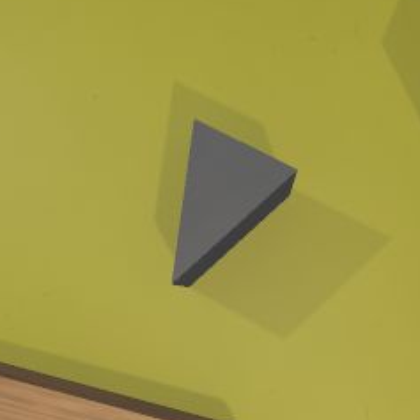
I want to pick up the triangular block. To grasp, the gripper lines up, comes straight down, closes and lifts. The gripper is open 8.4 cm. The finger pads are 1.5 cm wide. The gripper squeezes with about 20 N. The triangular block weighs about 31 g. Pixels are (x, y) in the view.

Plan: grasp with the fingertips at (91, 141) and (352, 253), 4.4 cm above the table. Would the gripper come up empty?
Yes
